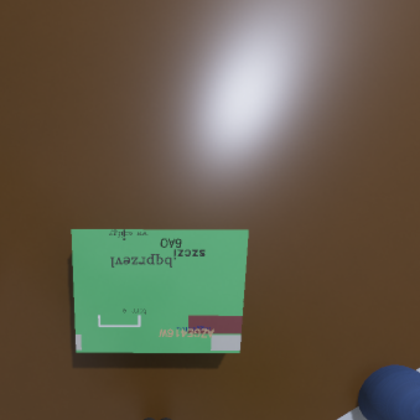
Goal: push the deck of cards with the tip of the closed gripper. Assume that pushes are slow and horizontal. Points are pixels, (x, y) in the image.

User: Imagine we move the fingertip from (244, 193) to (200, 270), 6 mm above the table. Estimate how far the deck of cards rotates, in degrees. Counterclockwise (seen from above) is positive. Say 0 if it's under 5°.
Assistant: -20

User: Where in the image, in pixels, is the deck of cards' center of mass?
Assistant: (157, 293)

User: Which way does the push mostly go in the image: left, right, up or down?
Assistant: down
